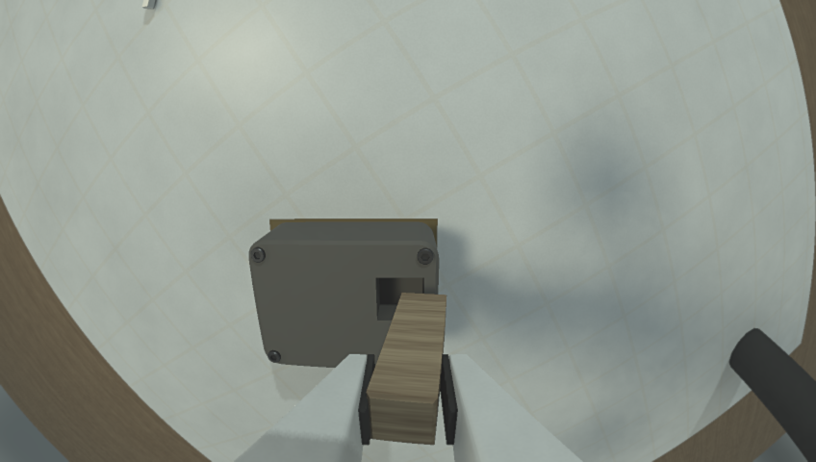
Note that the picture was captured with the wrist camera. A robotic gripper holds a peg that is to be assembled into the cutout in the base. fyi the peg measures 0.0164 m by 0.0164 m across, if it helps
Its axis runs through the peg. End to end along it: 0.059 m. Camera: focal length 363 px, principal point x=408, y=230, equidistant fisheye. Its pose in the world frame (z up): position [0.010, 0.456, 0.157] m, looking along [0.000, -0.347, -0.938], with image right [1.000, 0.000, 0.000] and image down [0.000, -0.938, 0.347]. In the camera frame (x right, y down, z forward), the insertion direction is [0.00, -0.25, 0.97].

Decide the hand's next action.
Tilt the peg's rear end 8 degrees to the right, pivoting on its tip. Shift the peg 9.1 mm to the left and 2.2 mm toward the viewer. Then guide it straight in.
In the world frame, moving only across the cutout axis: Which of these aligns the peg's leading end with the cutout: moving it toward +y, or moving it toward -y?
+y
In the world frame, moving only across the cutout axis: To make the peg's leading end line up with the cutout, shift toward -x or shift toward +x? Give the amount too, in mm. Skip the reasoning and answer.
-x, 9.1 mm
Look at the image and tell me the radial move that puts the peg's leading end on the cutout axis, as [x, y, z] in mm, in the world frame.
[-9.1, 2.0, -0.2]
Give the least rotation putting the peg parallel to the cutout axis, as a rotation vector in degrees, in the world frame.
[0, 7, -1]
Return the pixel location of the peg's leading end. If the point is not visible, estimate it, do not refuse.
x=424, y=312
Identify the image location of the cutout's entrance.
x=400, y=299
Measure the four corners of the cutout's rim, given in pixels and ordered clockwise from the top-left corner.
x=375, y=277, x=424, y=277, x=423, y=320, x=377, y=320
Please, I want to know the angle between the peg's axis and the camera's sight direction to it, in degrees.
28 degrees
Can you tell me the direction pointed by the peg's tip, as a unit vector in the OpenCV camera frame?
[0.13, -0.25, 0.96]
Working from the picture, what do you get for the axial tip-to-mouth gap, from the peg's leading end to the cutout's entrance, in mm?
7.0 mm
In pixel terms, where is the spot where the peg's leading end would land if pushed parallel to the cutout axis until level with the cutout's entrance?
x=423, y=304
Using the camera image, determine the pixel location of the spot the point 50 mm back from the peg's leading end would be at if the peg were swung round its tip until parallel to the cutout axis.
x=431, y=400
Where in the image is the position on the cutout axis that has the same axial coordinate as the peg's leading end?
x=399, y=307
